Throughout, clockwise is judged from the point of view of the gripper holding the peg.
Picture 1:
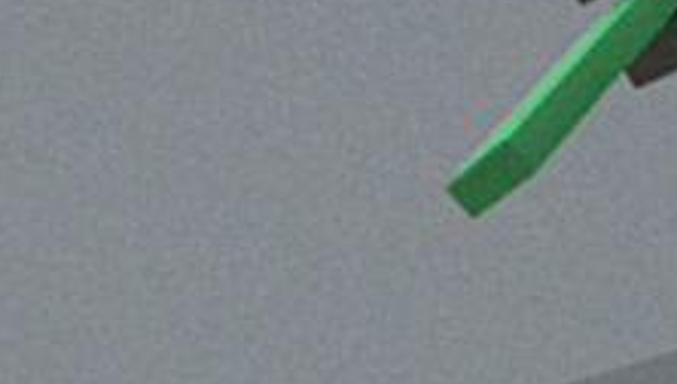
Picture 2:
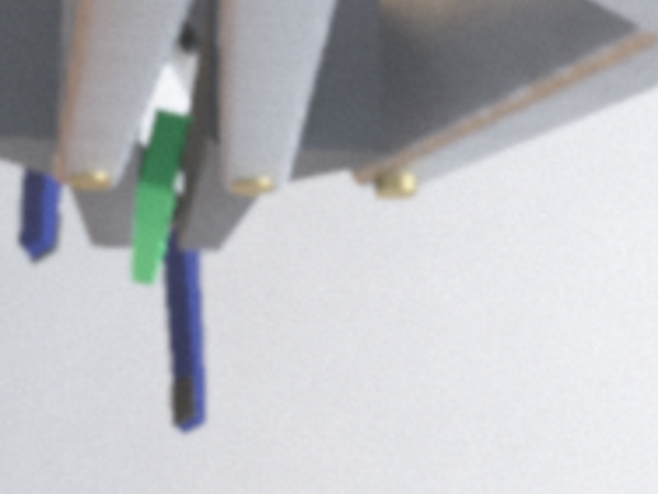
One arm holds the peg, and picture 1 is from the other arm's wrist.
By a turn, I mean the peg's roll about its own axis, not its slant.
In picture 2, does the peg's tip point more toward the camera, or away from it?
Away
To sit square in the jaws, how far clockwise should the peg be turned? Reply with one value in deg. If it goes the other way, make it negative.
-11.4
